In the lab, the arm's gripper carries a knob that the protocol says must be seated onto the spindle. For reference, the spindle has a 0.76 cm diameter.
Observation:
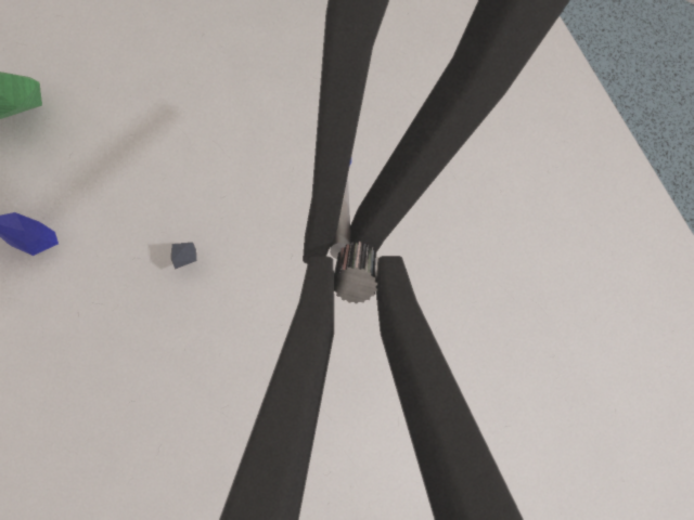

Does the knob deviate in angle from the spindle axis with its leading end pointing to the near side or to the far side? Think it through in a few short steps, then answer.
If it were straight, the knob would be seen about 41° from end-on
It's seen about 34° from end-on
Its rear end leans 41 - 34 = 7° to the near side, so its leading end points to the far side
Final answer: Far side
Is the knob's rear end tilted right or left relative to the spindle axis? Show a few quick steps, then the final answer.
Leading end at [357, 259]
10 mm back along its center line: [355, 277]
If it were straight, that would be at [359, 280]
The difference has a component of 3.5 px left
At about 3.14 px/mm, that's 3.5 / 3.14 = 1.1 mm
Its rear end leans asin(1.1 / 10) = 6° that way, so its leading end points right
Final answer: Left
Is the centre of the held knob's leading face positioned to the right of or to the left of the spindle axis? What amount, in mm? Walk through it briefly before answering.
Leading end at [357, 259], spindle at [340, 251]
Gap along the axis ≈ 5.5 mm
Pushed straight on, it lands at [357, 249]
Its miss has a component of 16.6 px right
Scale that way ≈ 2.89 px/mm
Offset = 16.6 / 2.89 = 5.7 mm
Final answer: Right, 5.7 mm
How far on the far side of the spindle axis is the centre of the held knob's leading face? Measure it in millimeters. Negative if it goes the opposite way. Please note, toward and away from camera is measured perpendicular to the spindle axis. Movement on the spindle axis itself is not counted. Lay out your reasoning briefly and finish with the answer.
Leading end at [357, 259], spindle at [340, 251]
Gap along the axis ≈ 5.5 mm
Pushed straight on, it lands at [357, 249]
Its miss has a component of 1.5 px to the near side
Scale that way ≈ 2.22 px/mm
Offset = 1.5 / 2.22 = 0.7 mm
Final answer: -0.7
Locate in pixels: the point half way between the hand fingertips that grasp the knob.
[355, 276]
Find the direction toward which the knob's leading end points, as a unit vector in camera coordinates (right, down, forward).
[0.09, -0.55, 0.83]
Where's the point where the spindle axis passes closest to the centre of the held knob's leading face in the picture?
[341, 261]
